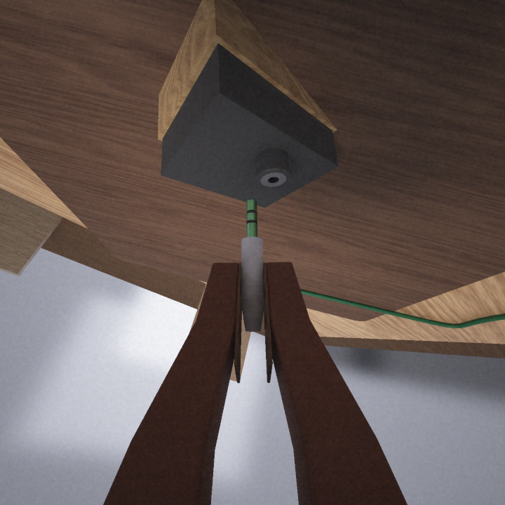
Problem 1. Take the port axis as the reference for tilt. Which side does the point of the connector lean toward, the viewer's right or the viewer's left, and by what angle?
The viewer's right, 3°

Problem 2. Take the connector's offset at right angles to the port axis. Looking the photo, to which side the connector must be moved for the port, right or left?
Right

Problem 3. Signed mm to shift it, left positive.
-8.2 mm

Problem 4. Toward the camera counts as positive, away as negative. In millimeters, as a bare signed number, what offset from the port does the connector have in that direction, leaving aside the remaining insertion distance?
8.2

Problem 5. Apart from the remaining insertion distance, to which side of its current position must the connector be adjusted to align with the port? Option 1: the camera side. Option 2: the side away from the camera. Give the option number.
2
